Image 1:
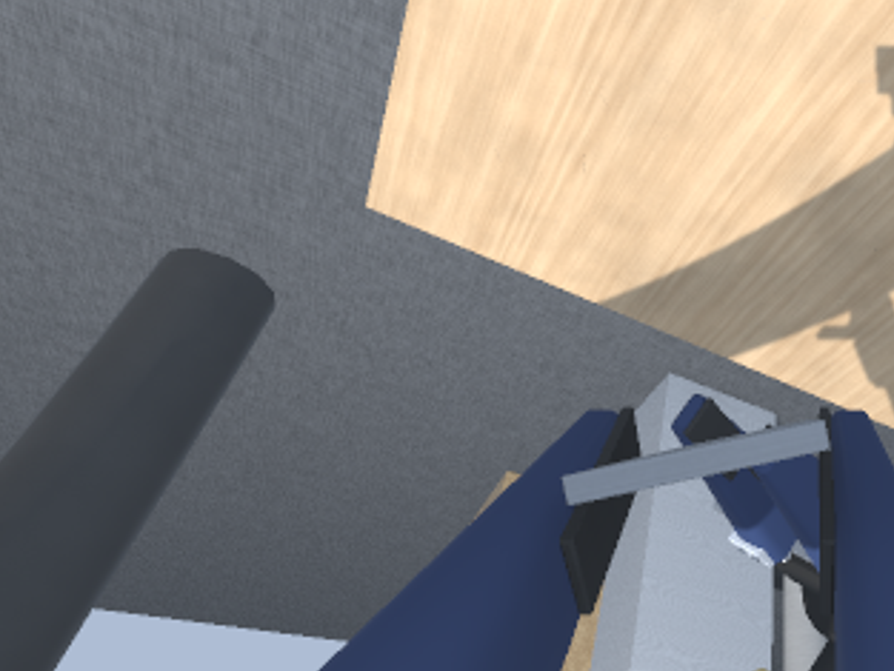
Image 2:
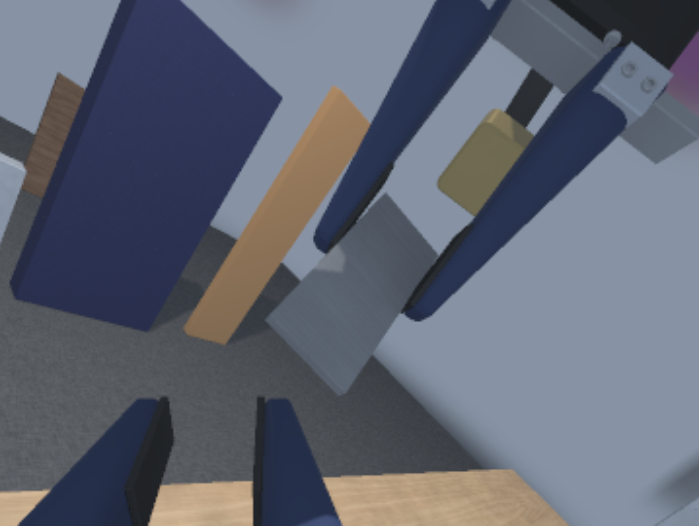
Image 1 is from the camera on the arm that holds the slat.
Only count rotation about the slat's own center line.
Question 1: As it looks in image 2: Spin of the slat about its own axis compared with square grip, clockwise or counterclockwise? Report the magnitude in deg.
12° clockwise
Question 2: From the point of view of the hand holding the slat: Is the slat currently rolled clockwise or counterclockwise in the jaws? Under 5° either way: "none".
Counterclockwise
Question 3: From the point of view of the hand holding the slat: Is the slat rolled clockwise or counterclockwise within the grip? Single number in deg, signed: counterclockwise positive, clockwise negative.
12
